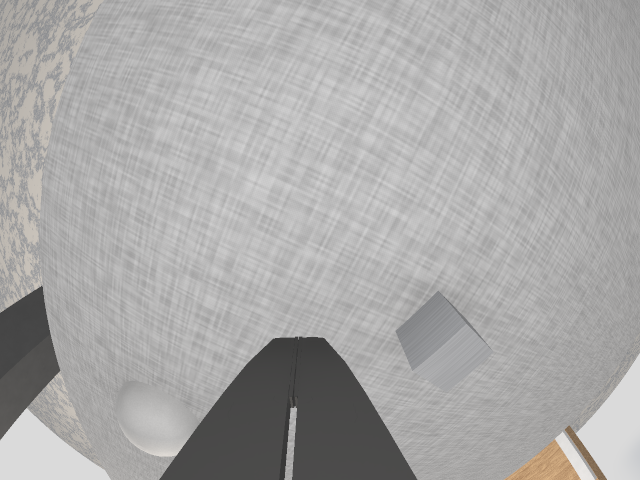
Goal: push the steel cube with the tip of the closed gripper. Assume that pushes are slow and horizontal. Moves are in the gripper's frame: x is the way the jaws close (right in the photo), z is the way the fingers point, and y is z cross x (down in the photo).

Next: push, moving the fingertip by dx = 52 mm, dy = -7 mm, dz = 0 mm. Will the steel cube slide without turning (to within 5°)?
No
